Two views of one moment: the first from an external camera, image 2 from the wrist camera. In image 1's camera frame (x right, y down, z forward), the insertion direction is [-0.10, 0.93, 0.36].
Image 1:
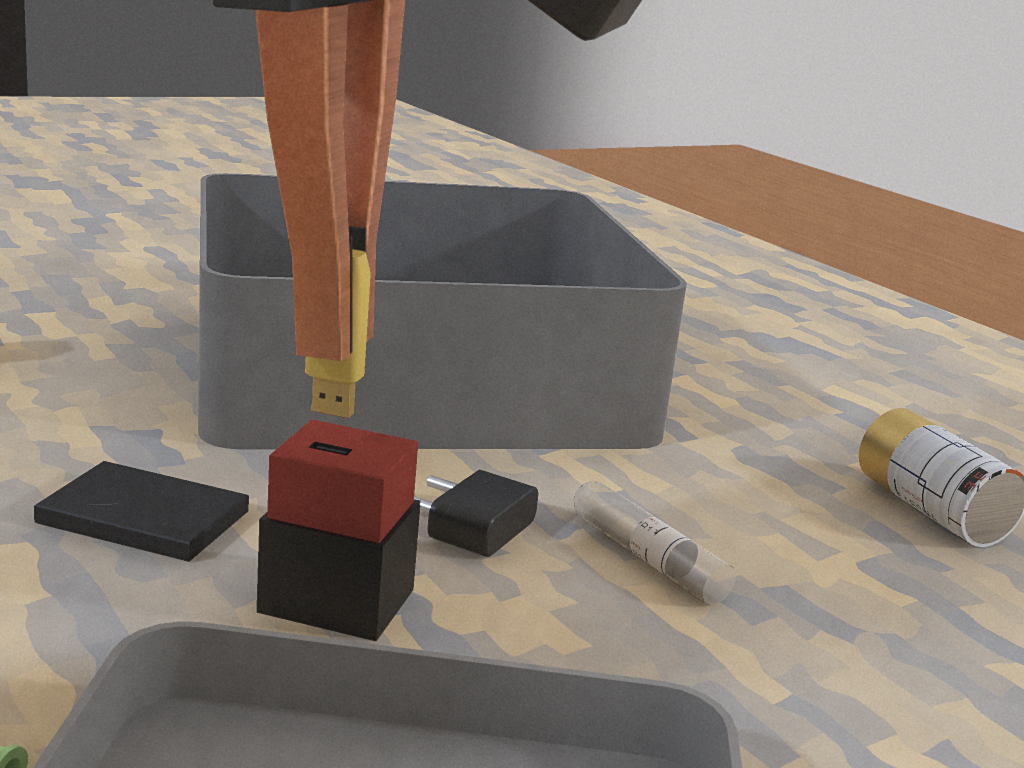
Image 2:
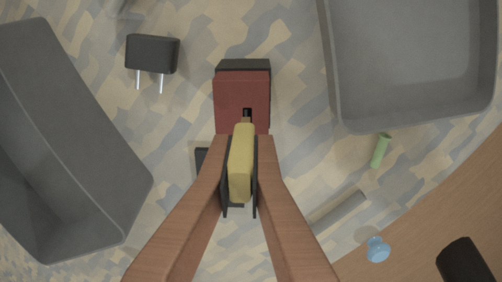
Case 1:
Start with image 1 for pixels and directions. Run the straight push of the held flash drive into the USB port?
Yes. It's lined up and straight, so push it straight in.
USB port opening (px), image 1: (330, 448)
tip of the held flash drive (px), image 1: (332, 412)
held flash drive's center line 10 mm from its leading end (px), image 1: (334, 381)
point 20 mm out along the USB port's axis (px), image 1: (333, 387)
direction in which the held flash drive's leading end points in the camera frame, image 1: [-0.10, 0.93, 0.36]
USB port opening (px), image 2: (247, 118)
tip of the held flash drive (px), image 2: (246, 127)
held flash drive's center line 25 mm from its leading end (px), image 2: (243, 152)
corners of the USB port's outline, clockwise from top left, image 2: (242, 107), (252, 107), (252, 128), (243, 128)
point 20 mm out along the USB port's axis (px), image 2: (245, 134)
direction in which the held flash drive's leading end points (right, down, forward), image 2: [0.03, -0.47, 0.88]
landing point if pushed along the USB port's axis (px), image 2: (247, 118)
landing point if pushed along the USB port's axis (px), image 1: (330, 448)
